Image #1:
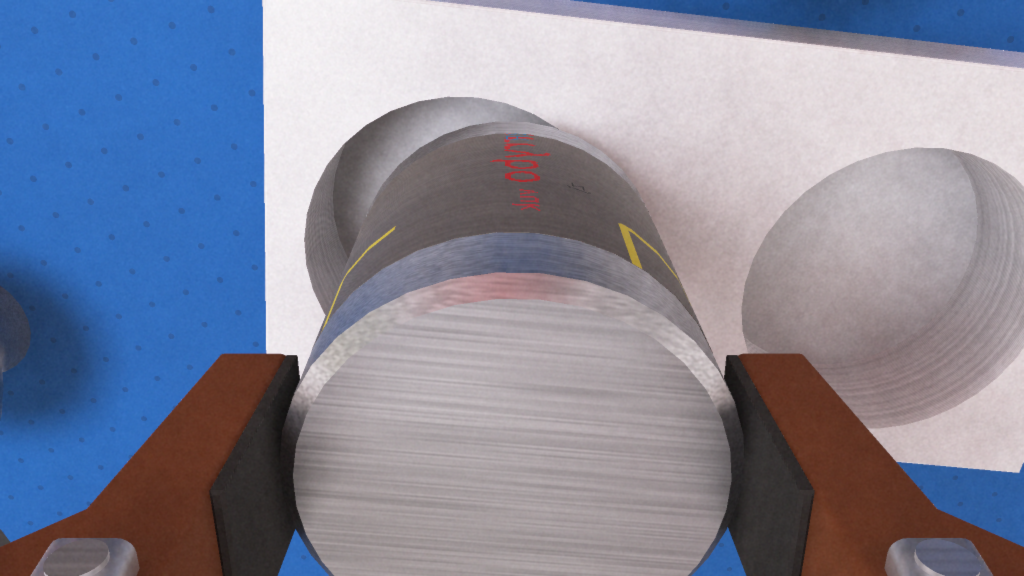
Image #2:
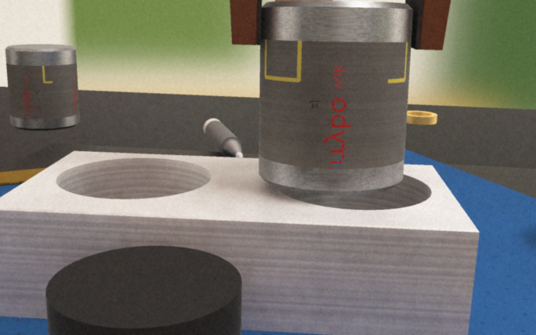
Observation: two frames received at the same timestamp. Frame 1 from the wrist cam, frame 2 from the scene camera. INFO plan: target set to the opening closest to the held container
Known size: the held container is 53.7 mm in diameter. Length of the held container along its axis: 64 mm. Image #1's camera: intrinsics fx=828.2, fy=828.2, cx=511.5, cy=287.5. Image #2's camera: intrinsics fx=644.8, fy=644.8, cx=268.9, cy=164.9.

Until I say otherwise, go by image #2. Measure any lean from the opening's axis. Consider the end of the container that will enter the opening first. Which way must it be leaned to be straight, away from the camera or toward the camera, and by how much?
Away from the camera, 2.4°
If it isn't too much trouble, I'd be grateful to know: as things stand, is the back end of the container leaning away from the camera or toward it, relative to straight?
Away
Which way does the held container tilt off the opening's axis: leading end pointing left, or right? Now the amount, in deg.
0.8° right
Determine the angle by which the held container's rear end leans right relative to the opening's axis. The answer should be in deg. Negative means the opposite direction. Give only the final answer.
-0.8
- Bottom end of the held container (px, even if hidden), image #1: (508, 262)
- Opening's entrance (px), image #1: (462, 255)
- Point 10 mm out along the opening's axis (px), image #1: (459, 276)
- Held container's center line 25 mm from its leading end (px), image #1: (509, 328)
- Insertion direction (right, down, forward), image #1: [-0.01, -0.40, 0.92]
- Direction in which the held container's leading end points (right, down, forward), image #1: [-0.01, -0.44, 0.90]
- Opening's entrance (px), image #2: (352, 185)
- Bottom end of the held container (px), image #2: (329, 178)
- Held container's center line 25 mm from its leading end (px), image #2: (332, 112)
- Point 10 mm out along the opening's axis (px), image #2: (353, 159)
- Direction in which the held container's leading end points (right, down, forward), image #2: [-0.02, 0.98, 0.21]
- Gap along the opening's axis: 2.4 mm
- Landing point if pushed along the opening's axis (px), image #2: (329, 184)
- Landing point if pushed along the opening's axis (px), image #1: (508, 258)
